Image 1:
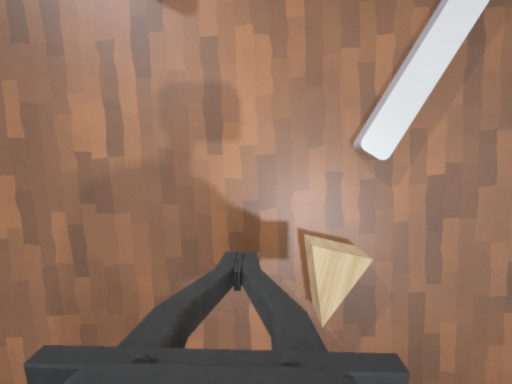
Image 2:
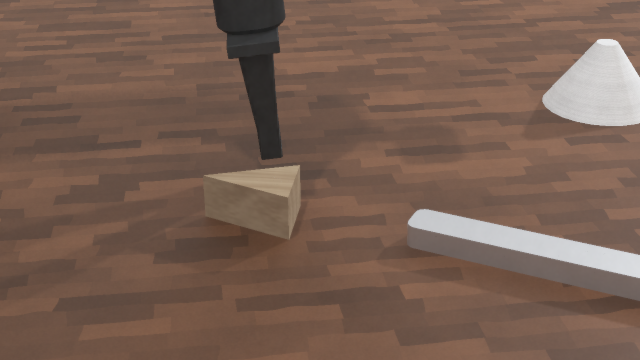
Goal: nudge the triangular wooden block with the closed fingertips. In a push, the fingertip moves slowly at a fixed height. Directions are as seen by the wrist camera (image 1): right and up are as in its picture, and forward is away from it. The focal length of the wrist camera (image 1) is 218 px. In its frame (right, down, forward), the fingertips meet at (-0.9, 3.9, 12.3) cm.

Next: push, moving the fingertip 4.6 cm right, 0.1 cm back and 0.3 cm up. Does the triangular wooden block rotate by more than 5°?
Yes

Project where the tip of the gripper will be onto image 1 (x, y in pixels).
(322, 254)

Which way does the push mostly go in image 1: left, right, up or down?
right
